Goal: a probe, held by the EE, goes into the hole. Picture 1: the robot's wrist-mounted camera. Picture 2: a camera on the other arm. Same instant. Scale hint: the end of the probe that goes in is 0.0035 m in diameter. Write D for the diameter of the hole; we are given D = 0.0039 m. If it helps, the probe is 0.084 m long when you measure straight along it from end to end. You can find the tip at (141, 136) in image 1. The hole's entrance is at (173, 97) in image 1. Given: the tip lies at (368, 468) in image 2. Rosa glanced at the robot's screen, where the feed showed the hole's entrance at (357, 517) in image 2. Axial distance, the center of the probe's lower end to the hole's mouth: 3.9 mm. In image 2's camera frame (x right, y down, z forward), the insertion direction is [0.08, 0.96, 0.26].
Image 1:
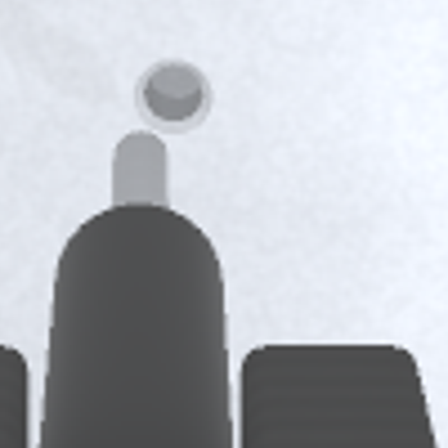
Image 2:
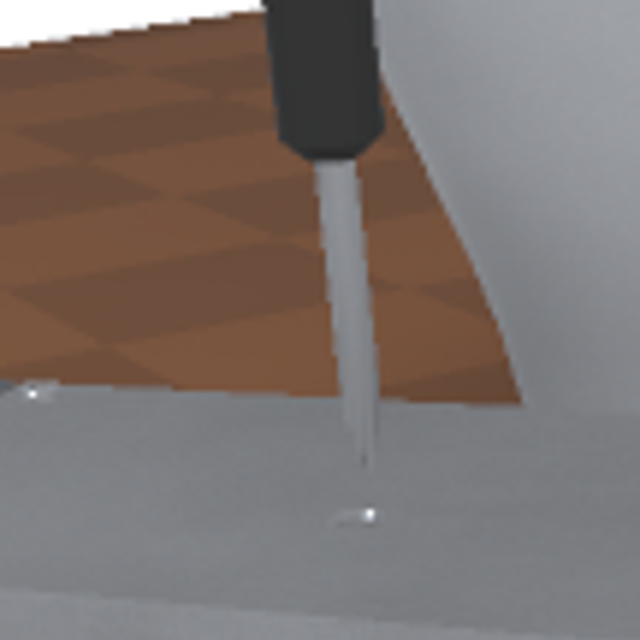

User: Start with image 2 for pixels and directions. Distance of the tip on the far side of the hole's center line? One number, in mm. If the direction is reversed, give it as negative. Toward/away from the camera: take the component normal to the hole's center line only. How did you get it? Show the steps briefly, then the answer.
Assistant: Image 2: tip at (368, 468), hole at (357, 517)
Image 1: tip at (141, 136), hole at (173, 97)
Let g be the gap along the axis, d the offset away from image 2's camera, and s the offset to the right in image 2
s ≈ 1.4 mm
In image 2 it looks 4.3 mm out along the axis: 0.95 g + 0.3 d = 4.3
In image 1 it looks 2.7 mm out along the axis: 0.35 g + 0.92 d - 0.19 s = 2.7
Solving: g = 4.0 mm, d = 1.7 mm
Answer: 1.7
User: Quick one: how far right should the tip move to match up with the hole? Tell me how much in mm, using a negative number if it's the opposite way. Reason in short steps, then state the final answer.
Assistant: Tip at (368, 468), hole at (357, 517)
Gap along the axis ≈ 3.9 mm
Pushed straight in, it lands at (372, 510)
Its miss has a component of 15.5 px right
Scale that way ≈ 11.1 px/mm
Offset = 15.5 / 11.1 = 1.4 mm
Answer: -1.4
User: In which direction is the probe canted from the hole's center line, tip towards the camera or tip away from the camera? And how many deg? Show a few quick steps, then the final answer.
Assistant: If it were straight, the probe would be seen about 73° from end-on
It's seen about 67° from end-on
Its rear end leans 73 - 67 = 6° towards the camera, so its tip points away from the camera
Answer: away, 6°
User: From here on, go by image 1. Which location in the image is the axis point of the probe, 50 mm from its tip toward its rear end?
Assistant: (137, 395)
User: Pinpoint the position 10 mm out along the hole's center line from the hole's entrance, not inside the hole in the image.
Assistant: (165, 152)
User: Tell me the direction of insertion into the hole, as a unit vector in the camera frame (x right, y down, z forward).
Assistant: [0.06, -0.48, 0.87]
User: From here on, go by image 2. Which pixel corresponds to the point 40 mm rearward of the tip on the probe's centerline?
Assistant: (321, 39)
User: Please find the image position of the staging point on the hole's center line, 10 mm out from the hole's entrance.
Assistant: (347, 410)
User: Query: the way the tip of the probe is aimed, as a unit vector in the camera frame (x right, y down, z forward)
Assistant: [0.09, 0.93, 0.37]
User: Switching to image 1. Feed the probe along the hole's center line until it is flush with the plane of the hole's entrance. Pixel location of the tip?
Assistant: (144, 114)
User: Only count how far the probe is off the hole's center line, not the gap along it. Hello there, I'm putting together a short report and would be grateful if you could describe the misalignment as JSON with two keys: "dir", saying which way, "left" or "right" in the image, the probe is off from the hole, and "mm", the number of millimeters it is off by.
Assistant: {"dir": "left", "mm": 1.7}
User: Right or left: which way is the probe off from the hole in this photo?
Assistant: It's off to the left.
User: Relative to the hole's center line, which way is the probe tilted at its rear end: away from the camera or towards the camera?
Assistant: towards
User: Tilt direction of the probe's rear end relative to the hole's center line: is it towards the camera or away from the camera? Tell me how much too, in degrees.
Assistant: towards, 6°
